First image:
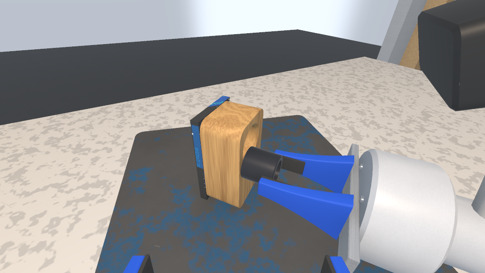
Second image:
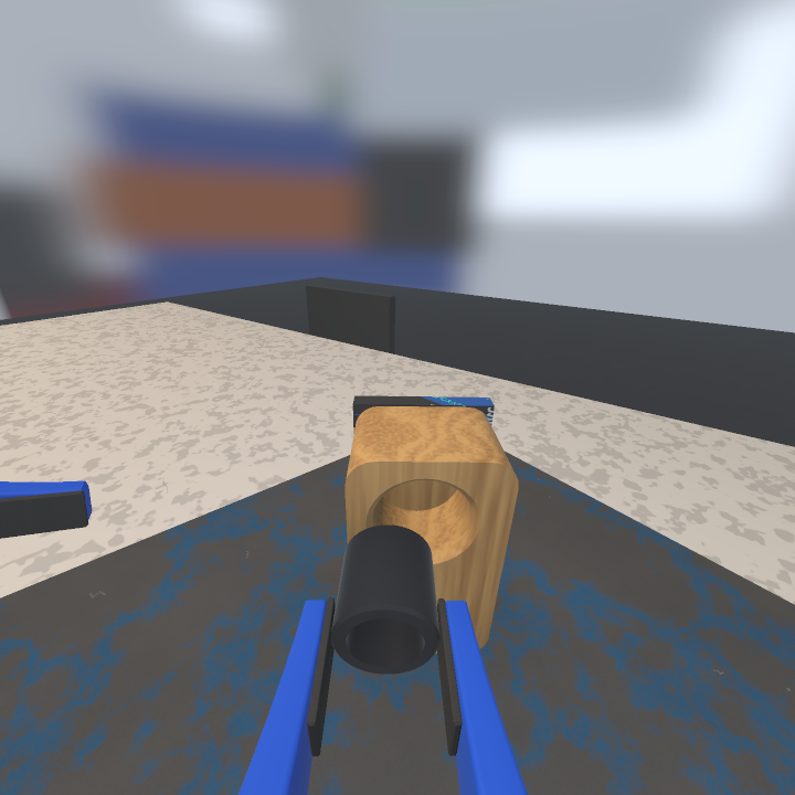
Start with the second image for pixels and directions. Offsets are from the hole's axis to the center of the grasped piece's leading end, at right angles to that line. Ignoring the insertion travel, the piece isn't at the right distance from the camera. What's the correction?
Bring it closer to the camera.

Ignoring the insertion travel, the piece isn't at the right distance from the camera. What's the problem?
It's too far from the camera.

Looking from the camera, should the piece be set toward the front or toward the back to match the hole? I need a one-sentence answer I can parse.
It should be set toward the front.

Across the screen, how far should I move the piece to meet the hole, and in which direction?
11.9 mm to the right

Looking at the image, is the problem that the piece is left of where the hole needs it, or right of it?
It's left of it.

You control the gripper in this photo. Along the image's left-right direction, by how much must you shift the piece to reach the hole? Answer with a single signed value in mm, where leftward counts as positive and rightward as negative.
-11.9 mm
